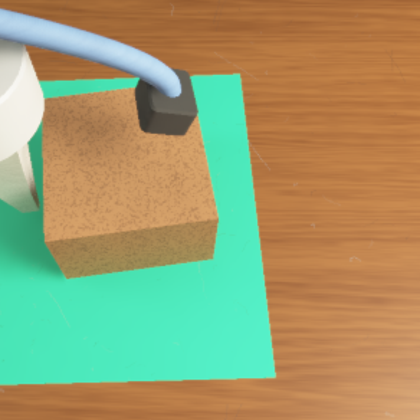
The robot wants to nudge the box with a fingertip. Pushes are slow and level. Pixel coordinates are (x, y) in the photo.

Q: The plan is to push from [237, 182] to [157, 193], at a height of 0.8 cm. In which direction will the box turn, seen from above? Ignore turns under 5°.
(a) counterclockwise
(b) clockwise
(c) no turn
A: c
